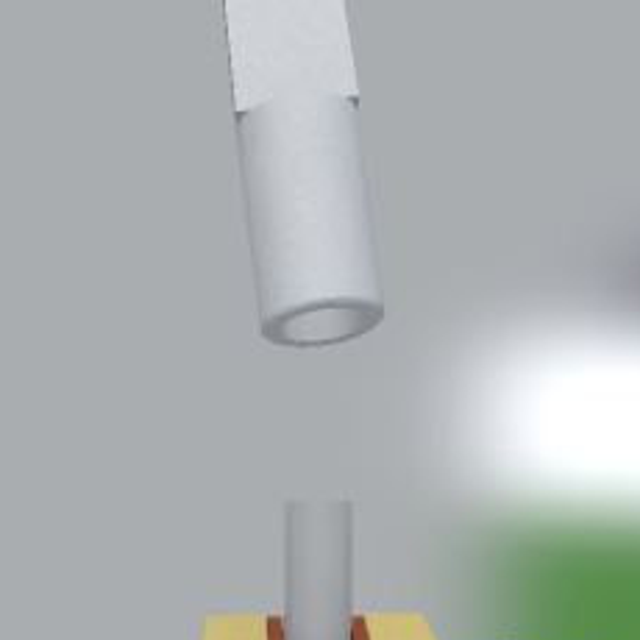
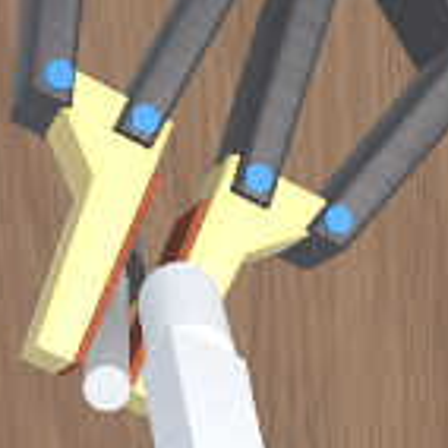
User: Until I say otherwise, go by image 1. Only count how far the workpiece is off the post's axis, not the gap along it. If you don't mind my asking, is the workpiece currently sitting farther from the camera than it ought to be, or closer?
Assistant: closer
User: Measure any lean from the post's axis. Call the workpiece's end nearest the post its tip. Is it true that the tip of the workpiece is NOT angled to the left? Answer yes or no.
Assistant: yes
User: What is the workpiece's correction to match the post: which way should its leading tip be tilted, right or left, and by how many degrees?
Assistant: Left, 7 degrees
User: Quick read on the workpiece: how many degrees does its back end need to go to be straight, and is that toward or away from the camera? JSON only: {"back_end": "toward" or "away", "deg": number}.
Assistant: {"back_end": "toward", "deg": 7}
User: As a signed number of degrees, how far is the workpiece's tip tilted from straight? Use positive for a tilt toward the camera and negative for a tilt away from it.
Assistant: +7°
